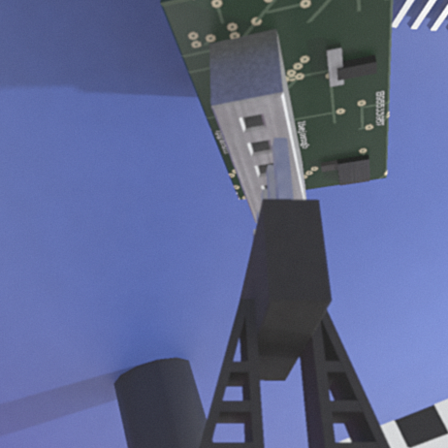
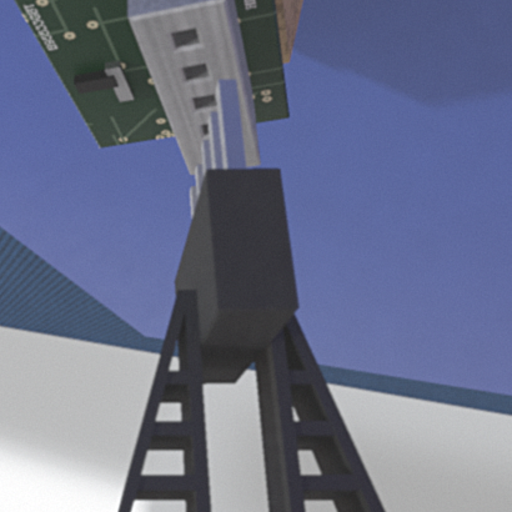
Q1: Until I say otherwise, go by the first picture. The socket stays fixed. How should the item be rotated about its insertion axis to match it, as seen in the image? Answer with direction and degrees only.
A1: counterclockwise 17 degrees
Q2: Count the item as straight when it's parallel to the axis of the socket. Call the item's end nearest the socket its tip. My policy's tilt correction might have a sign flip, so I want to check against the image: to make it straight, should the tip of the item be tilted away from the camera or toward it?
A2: The tip should be tilted toward the camera.
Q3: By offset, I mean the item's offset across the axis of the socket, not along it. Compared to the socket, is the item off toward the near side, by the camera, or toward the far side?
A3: Toward the near side, 1 mm.
